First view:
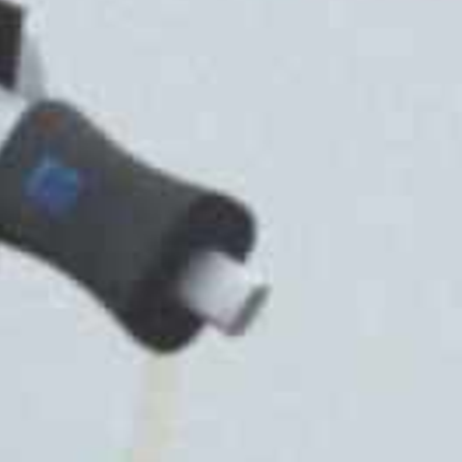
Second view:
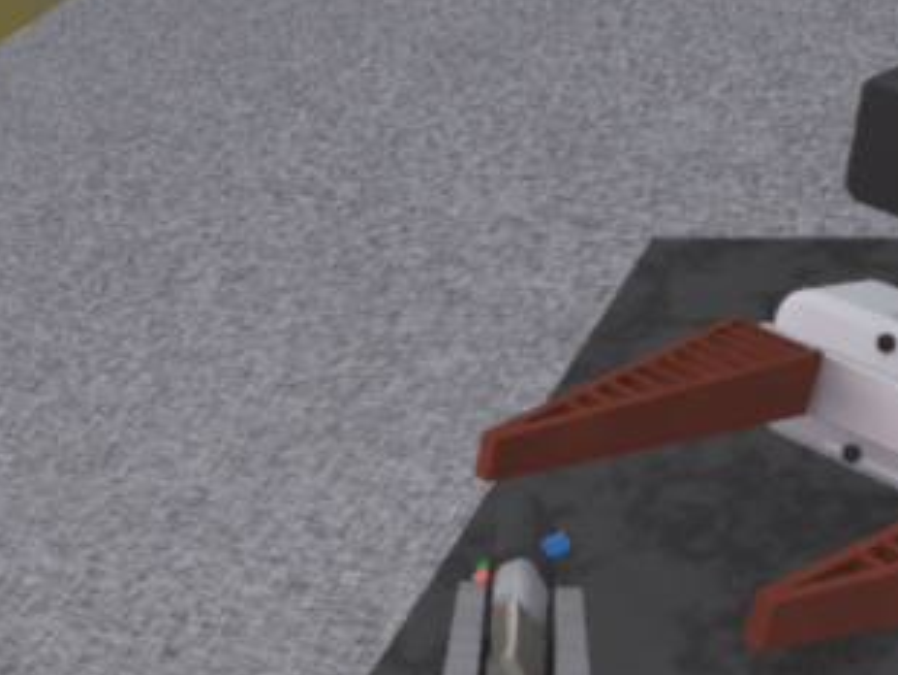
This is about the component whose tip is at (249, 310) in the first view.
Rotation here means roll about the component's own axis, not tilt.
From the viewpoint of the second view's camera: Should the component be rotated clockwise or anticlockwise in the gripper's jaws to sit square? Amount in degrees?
Clockwise, 29°
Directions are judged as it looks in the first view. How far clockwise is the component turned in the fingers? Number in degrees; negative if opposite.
29
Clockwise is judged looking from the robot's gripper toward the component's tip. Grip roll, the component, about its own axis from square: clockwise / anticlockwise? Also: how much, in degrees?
Anticlockwise, 29°
